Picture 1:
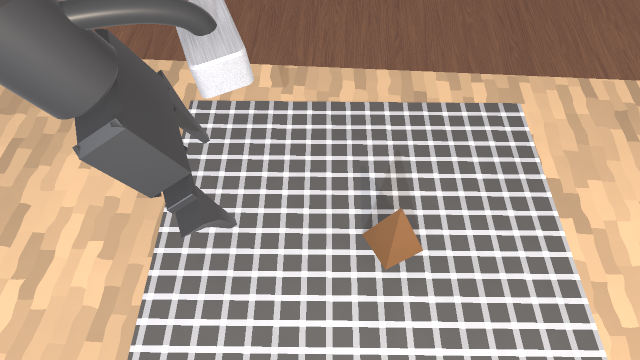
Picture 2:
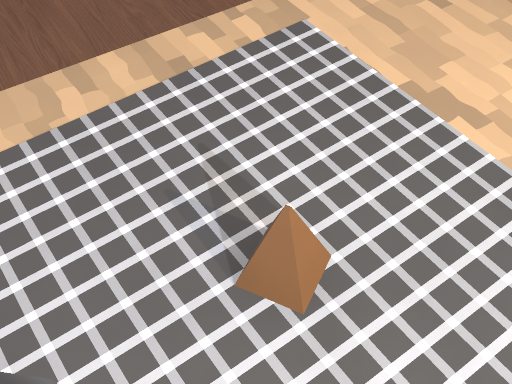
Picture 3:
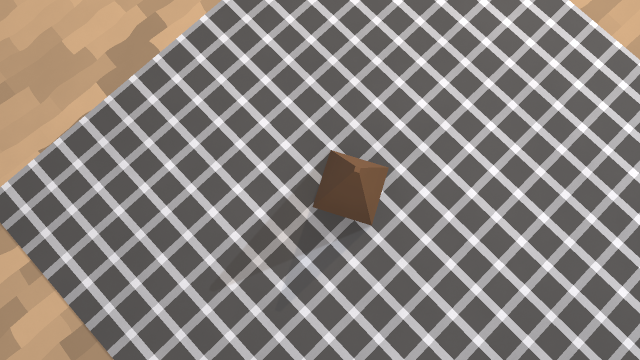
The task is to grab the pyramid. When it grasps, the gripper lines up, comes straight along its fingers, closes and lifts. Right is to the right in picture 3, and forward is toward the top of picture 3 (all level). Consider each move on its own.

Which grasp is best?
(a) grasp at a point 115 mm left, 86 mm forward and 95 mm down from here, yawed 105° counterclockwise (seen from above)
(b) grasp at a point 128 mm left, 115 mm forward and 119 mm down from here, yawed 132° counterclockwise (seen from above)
(a)

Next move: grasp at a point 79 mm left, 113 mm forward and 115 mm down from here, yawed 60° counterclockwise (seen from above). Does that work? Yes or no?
No

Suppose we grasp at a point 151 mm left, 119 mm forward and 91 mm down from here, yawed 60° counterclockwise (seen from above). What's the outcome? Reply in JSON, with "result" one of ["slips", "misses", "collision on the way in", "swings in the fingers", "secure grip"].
{"result": "collision on the way in"}

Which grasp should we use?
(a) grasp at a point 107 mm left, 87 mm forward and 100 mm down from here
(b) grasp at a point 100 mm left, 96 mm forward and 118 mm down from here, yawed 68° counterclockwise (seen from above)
(a)

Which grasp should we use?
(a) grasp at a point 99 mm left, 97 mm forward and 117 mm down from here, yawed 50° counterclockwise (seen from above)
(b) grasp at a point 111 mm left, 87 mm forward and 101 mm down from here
(b)

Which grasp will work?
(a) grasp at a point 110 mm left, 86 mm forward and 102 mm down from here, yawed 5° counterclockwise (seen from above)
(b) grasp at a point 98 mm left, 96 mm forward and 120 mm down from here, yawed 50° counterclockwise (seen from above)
(a)
